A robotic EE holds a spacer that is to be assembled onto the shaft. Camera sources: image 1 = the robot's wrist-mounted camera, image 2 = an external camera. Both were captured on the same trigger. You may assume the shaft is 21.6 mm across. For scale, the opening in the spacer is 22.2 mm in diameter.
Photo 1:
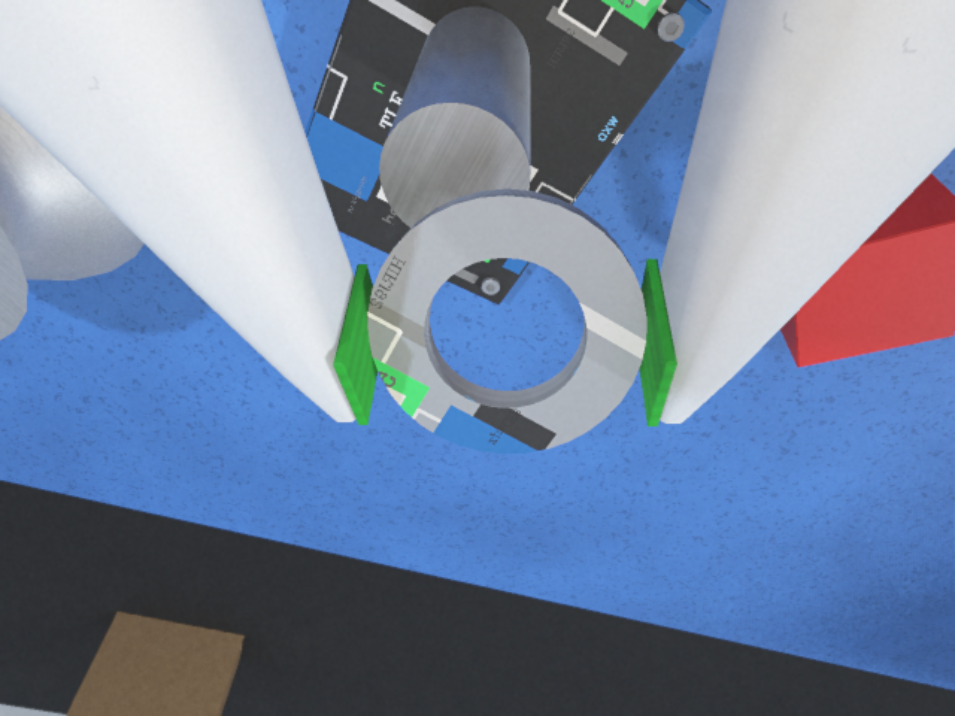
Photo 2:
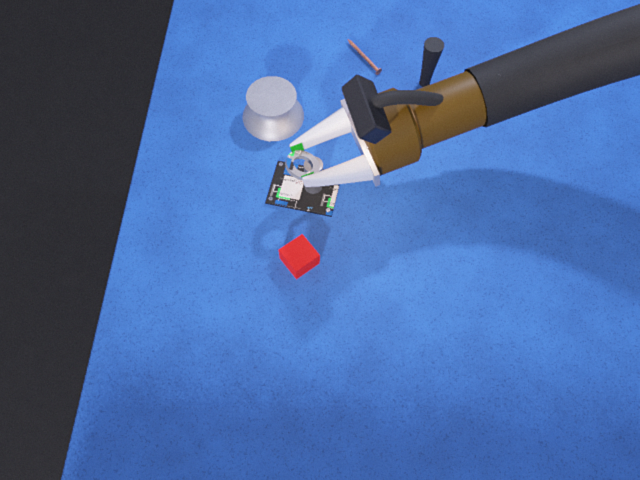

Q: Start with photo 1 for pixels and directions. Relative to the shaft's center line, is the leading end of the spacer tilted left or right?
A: right
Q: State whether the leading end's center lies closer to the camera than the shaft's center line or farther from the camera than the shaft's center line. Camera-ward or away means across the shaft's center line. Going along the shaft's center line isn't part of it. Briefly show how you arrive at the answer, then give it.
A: Photo 1: leading end at [506, 323], shaft at [454, 179]
Photo 2: leading end at [301, 166], shaft at [313, 164]
Let g be the gap along the axis, d the offset away from photo 1's camera, and s the offset to the right in photo 1
s ≈ 9.5 mm
In photo 1 it looks 18.0 mm out along the axis: 0.46 g + 0.88 d - 0.1 s = 18.0
In photo 2 it looks -2.7 mm out along the axis: 0.55 g - 0.15 d - 0.82 s = -2.7
Solving: g = 13.2 mm, d = 14.6 mm
Answer: farther
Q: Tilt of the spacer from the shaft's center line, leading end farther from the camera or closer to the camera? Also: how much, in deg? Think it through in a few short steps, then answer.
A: Leading end at [506, 323]
10 mm back along its center line: [503, 351]
If it were straight, that would be at [504, 371]
The difference has a component of 17.2 px closer to the camera
At about 5.55 px/mm, that's 17.2 / 5.55 = 3.1 mm
Its tail end leans asin(3.1 / 10) = 18° that way, so its leading end points farther from the camera
Answer: 18° farther
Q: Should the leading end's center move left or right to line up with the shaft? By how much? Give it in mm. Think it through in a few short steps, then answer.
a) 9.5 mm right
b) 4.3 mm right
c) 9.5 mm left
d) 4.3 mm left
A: Leading end at [506, 323], shaft at [454, 179]
Gap along the axis ≈ 13.3 mm
Pushed straight on, it lands at [508, 269]
Its miss has a component of 62.8 px right
Scale that way ≈ 6.61 px/mm
Offset = 62.8 / 6.61 = 9.5 mm
Answer: c
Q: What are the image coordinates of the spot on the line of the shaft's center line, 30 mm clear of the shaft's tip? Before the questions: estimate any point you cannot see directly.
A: [429, 311]
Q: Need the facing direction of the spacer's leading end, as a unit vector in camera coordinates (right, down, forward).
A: [0.08, -0.42, 0.90]
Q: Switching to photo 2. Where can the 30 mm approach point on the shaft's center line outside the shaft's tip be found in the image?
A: [313, 149]
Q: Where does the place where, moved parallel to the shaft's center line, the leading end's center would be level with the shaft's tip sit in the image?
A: [302, 173]
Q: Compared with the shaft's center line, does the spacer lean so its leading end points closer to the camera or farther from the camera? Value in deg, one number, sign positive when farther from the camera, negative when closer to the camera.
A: -6
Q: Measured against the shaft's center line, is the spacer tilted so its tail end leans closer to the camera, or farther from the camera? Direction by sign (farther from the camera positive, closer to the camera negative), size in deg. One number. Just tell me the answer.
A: 6
